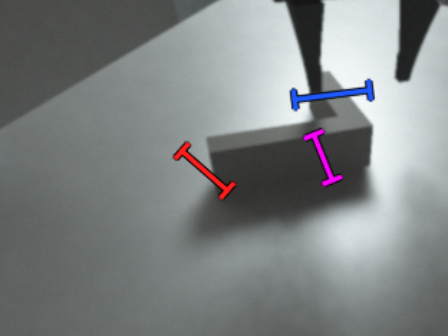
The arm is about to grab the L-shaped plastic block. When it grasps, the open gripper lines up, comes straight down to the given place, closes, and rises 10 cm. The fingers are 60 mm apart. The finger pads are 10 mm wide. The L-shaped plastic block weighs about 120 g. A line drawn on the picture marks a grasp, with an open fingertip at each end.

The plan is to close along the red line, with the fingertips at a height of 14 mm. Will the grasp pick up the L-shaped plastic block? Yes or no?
No
